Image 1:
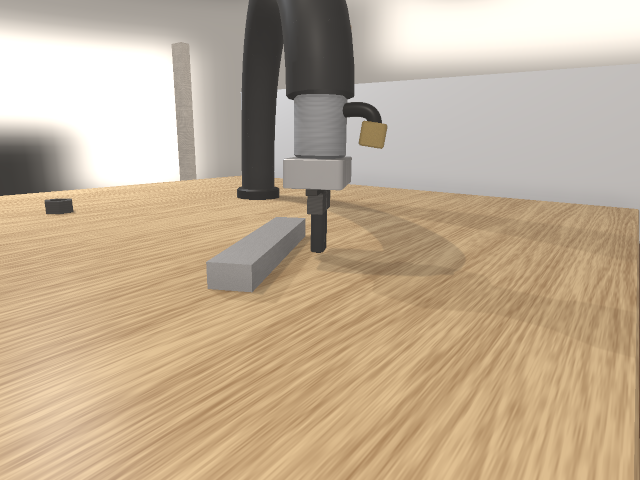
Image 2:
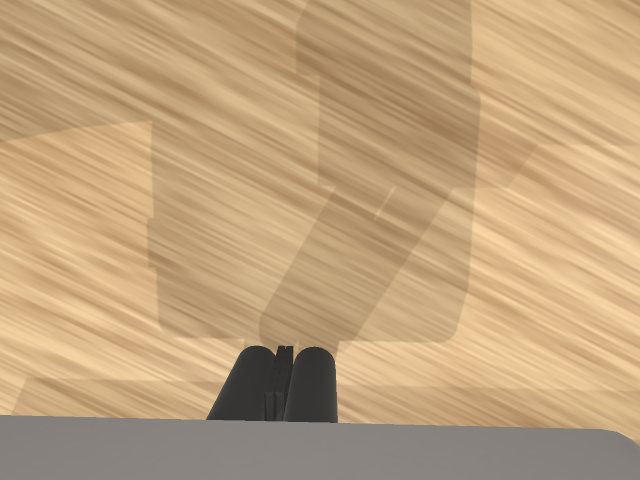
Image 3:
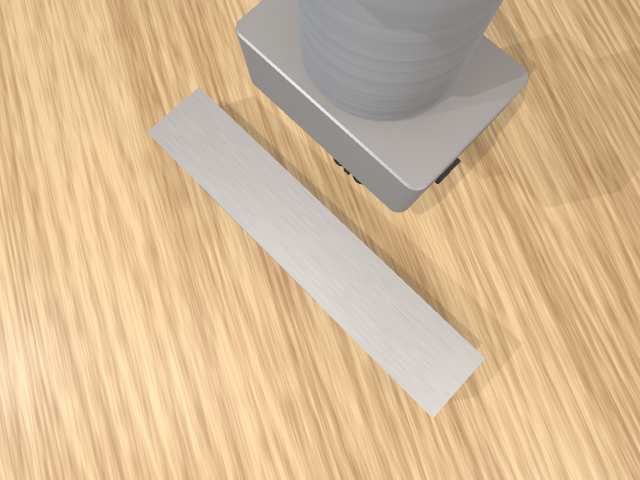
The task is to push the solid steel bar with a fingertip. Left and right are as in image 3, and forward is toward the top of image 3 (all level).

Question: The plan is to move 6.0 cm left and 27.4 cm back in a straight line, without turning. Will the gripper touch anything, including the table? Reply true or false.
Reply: true
